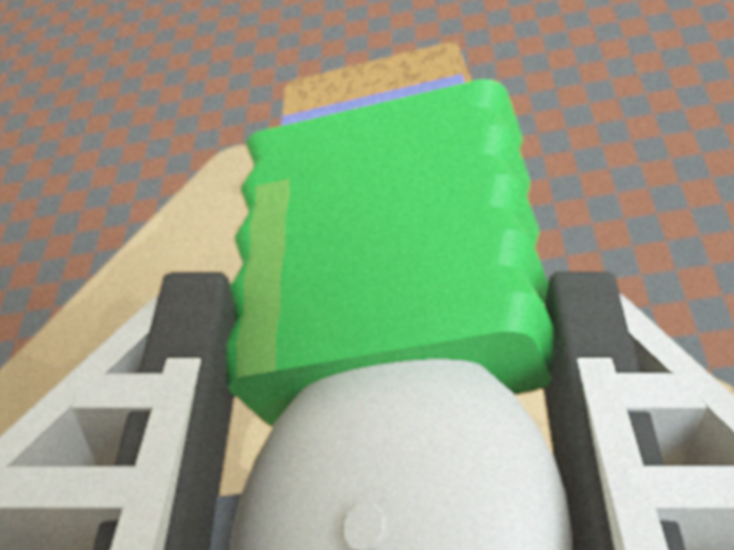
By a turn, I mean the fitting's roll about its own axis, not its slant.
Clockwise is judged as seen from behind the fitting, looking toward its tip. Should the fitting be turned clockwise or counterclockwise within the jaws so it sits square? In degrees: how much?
clockwise, 18 degrees
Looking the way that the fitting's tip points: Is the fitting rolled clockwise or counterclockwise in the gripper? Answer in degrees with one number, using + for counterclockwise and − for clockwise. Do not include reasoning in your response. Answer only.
18
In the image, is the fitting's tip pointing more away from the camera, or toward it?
away
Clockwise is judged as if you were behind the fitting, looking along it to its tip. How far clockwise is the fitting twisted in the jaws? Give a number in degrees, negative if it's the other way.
-18
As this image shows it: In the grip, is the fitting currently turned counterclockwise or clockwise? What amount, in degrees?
counterclockwise, 18 degrees
